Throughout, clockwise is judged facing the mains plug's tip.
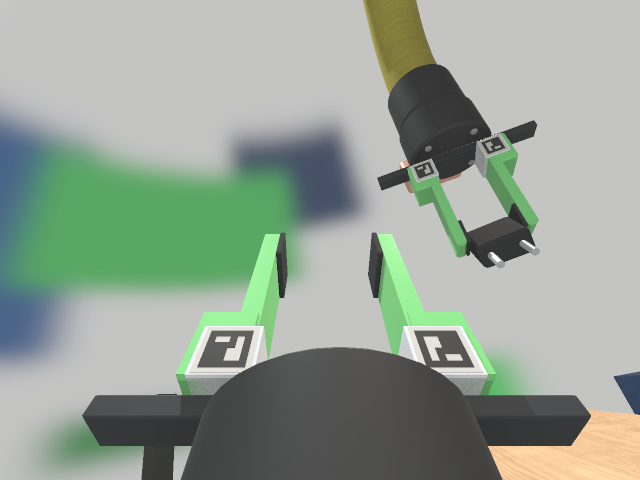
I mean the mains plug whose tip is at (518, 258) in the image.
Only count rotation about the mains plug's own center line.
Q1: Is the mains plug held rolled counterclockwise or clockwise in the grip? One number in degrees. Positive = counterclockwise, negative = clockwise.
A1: 6
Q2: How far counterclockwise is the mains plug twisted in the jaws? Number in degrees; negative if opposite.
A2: 6
